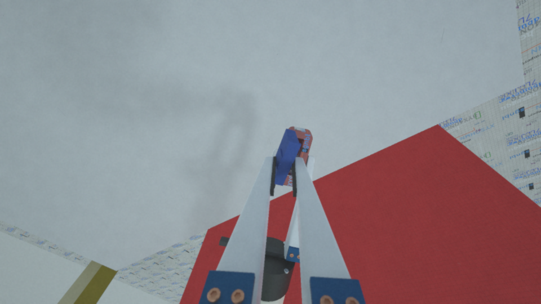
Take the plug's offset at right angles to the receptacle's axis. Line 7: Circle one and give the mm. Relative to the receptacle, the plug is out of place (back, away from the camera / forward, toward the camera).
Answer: Forward, toward the camera, 12.7 mm
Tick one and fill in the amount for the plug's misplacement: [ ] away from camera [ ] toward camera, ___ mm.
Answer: Toward camera, 12.7 mm
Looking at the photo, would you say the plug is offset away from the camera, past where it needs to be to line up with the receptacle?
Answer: No
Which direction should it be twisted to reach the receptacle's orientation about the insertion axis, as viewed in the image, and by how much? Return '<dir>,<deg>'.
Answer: counterclockwise,7
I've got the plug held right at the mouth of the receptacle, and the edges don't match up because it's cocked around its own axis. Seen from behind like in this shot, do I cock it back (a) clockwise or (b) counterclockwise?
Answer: b
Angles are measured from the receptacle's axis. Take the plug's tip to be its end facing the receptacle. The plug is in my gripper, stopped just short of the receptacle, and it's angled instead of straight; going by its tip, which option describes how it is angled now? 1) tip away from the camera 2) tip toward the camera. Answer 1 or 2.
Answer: 2
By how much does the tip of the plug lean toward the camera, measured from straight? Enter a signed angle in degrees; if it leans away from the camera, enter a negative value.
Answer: 9°
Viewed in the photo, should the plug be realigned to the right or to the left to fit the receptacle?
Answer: Right
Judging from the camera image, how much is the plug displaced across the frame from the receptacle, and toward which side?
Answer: 10.3 mm toward the left
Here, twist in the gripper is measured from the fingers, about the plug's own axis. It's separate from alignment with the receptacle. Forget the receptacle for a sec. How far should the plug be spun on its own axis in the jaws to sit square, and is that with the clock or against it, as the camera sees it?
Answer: 19 degrees against the clock
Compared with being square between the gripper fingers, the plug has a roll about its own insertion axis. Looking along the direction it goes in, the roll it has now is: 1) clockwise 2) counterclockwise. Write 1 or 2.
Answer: 1
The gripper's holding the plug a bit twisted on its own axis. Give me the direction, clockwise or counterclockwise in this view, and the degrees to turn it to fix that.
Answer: Counterclockwise, 19°
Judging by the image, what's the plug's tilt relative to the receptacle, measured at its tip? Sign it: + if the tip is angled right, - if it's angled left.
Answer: -6°
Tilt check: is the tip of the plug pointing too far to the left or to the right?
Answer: left
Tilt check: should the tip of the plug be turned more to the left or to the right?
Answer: right
